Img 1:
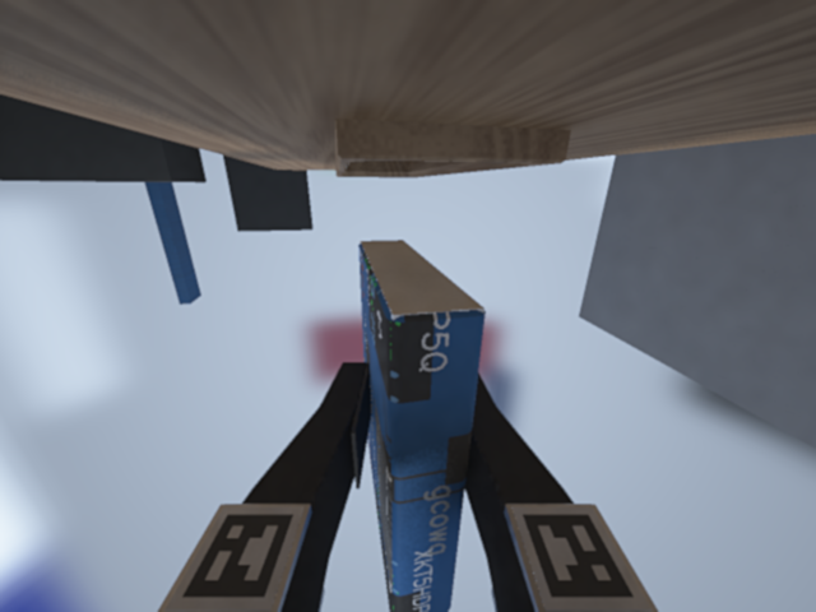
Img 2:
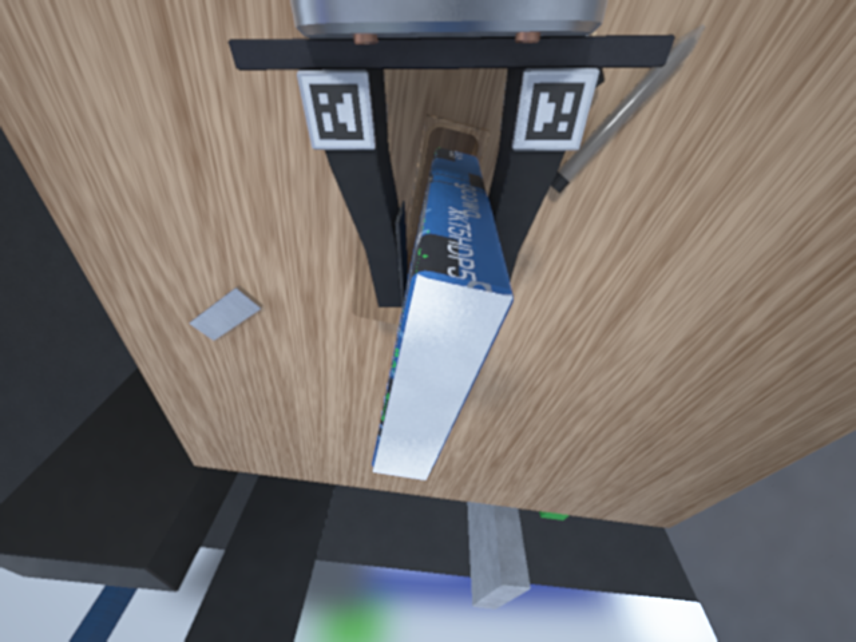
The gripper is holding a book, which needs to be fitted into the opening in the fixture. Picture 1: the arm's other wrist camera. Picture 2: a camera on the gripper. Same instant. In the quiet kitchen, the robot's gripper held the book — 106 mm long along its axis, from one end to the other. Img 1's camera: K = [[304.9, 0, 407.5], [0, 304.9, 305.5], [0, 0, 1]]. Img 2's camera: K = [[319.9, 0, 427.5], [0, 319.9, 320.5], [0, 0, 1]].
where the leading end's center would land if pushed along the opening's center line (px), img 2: (438, 216)
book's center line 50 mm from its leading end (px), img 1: (399, 396)
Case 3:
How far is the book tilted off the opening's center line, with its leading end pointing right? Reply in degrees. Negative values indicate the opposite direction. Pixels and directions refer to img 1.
0.5
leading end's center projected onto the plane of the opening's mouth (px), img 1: (399, 173)
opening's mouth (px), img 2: (437, 214)
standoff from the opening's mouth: 25 mm
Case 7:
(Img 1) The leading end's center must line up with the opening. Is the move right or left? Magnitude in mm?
left, 1 mm
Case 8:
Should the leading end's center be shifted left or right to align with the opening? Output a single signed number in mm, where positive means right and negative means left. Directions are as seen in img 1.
-1
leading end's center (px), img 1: (400, 262)
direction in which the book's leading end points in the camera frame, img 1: [0.01, -0.93, -0.37]
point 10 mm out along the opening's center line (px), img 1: (397, 211)
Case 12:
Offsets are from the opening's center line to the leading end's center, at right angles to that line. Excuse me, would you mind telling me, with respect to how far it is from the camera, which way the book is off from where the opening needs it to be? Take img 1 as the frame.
Too far from the camera
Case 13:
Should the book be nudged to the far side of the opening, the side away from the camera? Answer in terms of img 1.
No
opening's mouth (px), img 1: (397, 173)
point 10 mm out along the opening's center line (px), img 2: (436, 221)
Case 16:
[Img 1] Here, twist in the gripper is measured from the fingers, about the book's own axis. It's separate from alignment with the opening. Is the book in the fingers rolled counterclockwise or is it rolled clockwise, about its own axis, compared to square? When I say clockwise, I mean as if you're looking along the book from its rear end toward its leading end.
clockwise
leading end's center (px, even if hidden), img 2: (437, 235)
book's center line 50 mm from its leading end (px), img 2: (432, 289)
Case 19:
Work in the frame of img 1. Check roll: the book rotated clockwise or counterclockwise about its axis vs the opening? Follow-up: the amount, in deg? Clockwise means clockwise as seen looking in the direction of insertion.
0.0°
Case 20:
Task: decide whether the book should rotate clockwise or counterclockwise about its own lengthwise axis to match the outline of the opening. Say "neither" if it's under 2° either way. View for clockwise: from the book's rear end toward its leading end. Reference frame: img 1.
neither
